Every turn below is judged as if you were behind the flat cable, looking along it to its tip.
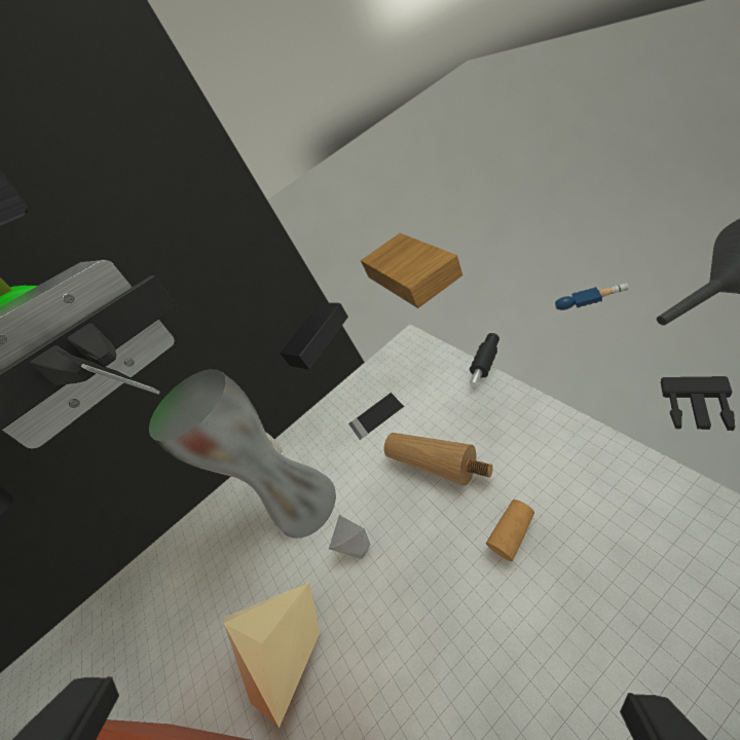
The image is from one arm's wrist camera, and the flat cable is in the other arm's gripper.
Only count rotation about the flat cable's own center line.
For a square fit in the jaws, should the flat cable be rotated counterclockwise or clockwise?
Counterclockwise
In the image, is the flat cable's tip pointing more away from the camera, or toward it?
Toward
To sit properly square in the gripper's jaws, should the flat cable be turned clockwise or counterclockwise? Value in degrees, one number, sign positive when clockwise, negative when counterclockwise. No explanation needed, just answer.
-26
